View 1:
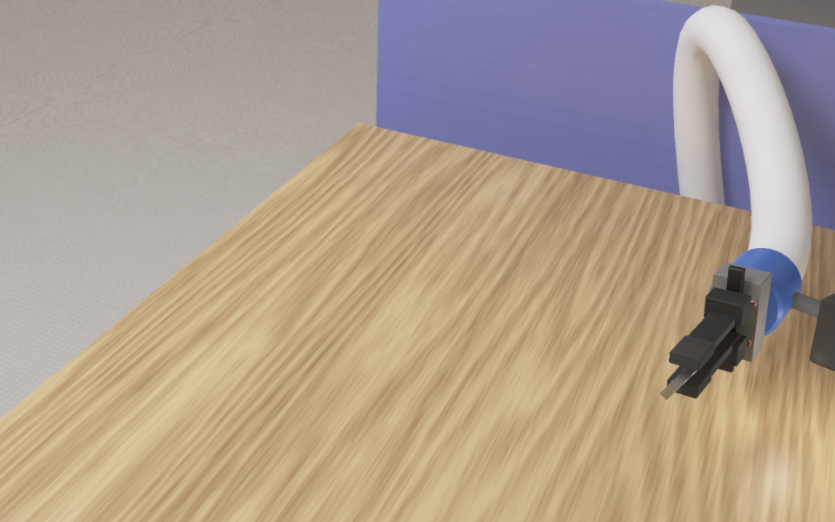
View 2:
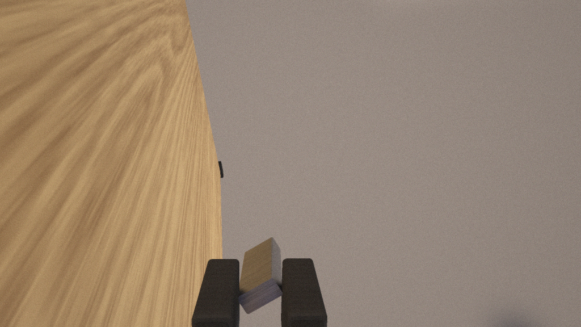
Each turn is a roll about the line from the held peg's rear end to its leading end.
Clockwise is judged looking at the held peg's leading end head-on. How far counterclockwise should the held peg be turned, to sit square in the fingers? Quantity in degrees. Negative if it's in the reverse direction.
31.6
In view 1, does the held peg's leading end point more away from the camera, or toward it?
toward
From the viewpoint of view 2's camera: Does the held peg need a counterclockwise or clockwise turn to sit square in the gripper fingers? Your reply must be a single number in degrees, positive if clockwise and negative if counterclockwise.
31.6
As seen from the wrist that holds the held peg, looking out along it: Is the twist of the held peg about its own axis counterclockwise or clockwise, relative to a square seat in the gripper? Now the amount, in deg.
counterclockwise, 31.6°
